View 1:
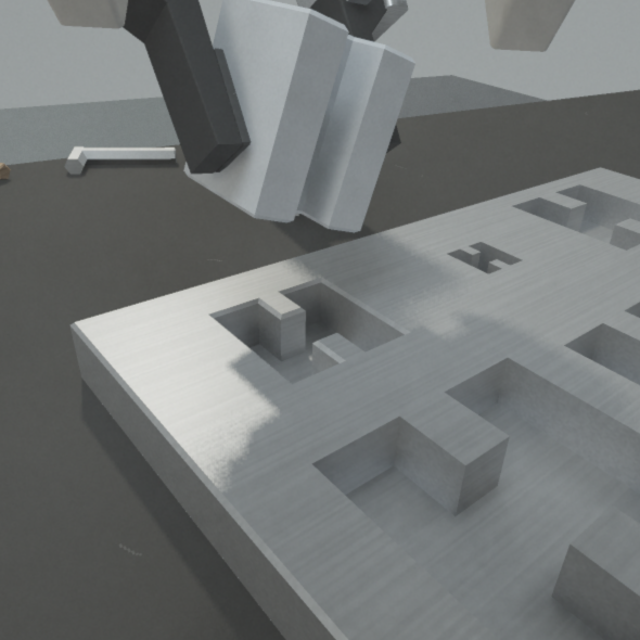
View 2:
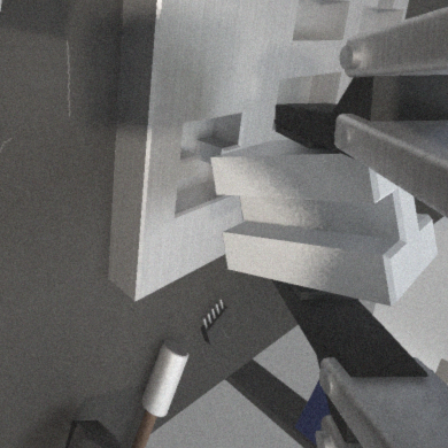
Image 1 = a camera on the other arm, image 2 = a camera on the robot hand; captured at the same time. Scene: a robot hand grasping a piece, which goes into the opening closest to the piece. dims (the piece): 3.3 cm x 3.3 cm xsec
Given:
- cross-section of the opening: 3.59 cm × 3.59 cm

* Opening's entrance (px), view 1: [308, 323]
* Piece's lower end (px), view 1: [271, 204]
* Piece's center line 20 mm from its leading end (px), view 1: [293, 126]
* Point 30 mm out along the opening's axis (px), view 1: [310, 215]
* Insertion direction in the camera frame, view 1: [-0.06, 0.85, 0.53]
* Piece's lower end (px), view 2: [248, 199]
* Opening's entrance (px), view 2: [211, 162]
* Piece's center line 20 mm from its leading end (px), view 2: [310, 203]
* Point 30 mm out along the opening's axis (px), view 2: [282, 190]
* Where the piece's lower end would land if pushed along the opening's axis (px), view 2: [184, 171]
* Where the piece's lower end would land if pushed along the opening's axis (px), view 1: [273, 299]
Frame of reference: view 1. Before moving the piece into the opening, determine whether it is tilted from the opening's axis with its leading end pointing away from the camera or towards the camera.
Towards
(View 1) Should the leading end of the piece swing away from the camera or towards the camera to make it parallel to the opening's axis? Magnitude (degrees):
11° away
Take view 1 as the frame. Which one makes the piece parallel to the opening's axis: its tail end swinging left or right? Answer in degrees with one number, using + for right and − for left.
-16
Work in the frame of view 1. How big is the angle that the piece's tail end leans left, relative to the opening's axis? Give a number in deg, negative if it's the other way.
-16
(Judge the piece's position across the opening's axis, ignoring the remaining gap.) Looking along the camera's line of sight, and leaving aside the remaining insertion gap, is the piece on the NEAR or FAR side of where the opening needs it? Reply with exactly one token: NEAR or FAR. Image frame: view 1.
FAR
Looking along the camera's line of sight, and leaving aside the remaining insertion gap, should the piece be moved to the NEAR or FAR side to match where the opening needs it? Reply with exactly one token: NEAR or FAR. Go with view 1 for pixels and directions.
NEAR
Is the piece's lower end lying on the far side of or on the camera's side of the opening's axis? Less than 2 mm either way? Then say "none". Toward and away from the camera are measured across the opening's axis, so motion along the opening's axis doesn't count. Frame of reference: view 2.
Camera's side
